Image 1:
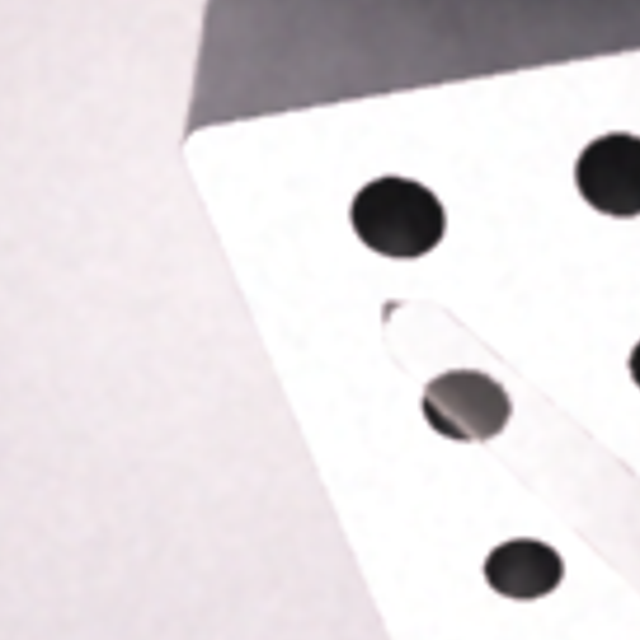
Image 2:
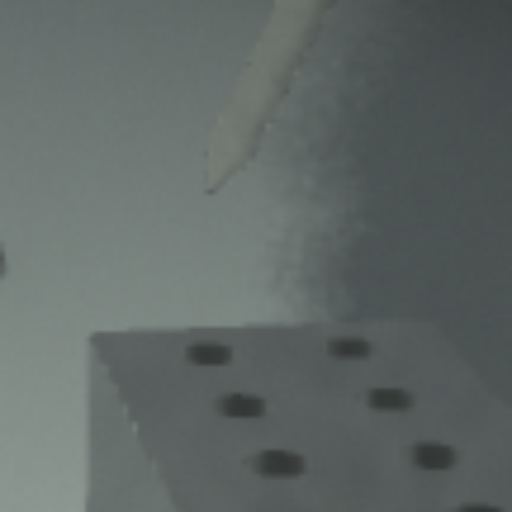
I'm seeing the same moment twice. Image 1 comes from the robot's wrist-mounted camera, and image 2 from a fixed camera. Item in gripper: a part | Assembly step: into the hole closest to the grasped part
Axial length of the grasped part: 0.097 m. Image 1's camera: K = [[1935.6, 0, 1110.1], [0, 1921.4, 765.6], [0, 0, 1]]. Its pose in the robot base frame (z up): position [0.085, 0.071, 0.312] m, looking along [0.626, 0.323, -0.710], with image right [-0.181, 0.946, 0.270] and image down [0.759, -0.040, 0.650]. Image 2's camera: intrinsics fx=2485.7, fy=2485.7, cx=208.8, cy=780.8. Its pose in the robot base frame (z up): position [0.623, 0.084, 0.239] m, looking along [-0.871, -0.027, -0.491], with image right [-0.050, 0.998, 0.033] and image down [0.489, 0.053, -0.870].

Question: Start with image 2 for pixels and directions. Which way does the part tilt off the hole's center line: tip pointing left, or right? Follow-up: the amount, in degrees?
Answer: Left, 25 degrees

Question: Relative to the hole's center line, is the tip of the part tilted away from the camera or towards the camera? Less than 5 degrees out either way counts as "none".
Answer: none

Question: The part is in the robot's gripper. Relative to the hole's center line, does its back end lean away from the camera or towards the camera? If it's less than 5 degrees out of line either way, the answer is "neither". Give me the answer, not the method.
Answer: neither

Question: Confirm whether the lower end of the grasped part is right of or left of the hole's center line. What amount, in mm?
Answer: Left, 0.9 mm

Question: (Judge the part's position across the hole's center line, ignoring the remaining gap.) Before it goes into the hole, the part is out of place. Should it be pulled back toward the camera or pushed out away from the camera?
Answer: Pulled back

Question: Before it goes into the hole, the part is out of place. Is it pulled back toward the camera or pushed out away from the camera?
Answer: Pushed out
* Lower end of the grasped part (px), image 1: [388, 306]
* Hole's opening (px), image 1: [398, 218]
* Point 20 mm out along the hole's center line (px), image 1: [400, 299]
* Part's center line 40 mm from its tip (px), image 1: [581, 481]
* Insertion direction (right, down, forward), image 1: [-0.27, -0.65, 0.71]
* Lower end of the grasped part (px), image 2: [208, 191]
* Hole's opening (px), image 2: [208, 354]
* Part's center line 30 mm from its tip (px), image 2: [288, 36]
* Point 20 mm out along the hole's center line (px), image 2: [212, 246]
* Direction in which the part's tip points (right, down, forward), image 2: [-0.46, 0.78, 0.42]
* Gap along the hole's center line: 28.7 mm
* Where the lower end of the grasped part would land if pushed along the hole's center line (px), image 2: [203, 347]
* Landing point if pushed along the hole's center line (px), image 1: [386, 188]
